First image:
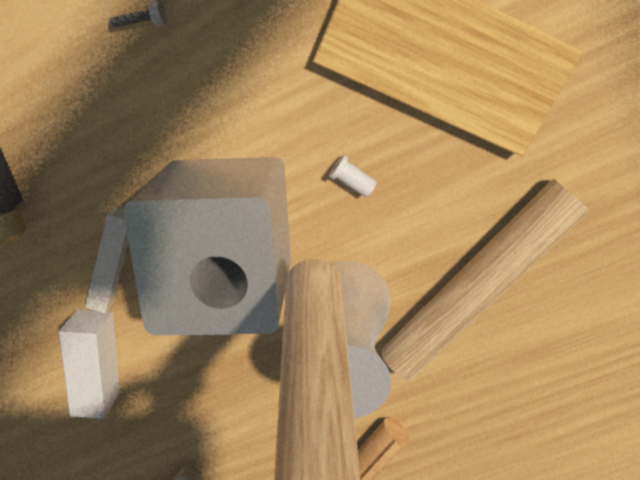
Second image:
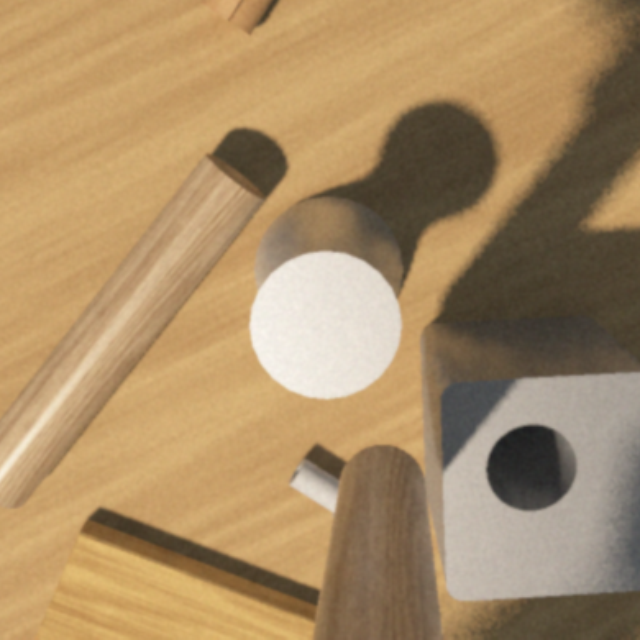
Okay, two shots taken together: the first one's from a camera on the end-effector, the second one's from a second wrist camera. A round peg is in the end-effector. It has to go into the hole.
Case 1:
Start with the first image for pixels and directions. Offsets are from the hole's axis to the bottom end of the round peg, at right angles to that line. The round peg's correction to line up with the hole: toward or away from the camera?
Away

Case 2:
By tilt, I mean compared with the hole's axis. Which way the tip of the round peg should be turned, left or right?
It should be turned to the right.

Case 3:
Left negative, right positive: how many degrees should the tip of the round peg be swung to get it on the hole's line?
5°

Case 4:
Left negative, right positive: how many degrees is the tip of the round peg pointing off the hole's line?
-5°

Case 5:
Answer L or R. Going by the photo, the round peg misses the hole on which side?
R

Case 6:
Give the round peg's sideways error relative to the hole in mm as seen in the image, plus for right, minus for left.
+32 mm

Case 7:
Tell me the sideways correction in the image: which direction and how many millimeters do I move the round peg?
Left, 32 mm

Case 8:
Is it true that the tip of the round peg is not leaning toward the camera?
No
